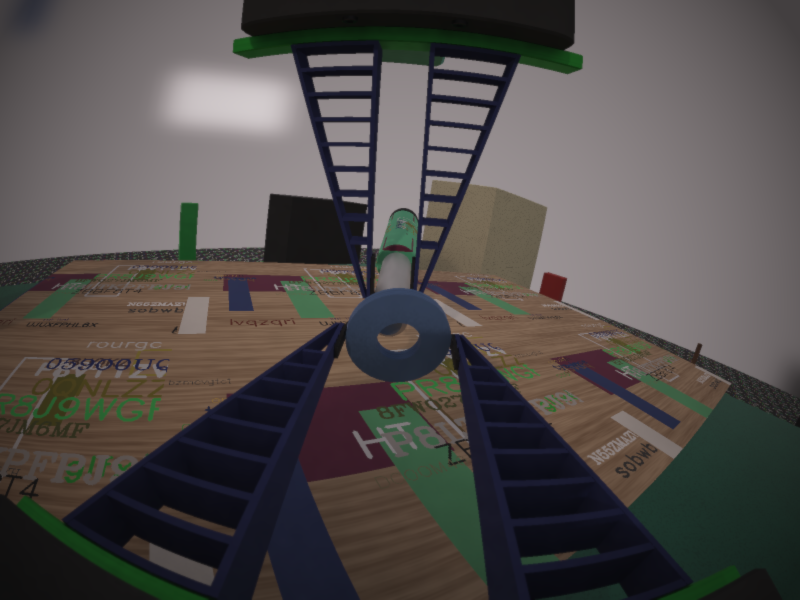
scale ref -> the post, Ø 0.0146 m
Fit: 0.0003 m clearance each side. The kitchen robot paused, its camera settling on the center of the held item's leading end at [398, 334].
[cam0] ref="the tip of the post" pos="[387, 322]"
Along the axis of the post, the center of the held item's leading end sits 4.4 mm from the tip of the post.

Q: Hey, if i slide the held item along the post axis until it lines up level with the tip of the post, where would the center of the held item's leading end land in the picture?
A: [398, 327]
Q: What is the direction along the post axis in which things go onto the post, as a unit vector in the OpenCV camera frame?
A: [0.05, -0.47, 0.88]
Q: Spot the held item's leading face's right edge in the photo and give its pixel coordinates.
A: [447, 337]
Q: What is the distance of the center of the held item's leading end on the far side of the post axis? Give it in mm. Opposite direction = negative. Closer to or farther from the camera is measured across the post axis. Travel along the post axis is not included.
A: 1.5
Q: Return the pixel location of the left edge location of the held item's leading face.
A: [346, 330]
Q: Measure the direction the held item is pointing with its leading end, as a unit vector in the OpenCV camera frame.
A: [-0.05, -0.48, 0.88]
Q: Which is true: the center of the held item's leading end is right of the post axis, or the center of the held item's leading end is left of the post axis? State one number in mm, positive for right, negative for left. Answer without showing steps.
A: 4.2
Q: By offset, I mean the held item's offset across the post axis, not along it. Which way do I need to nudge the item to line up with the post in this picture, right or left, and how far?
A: Left, 4.2 mm
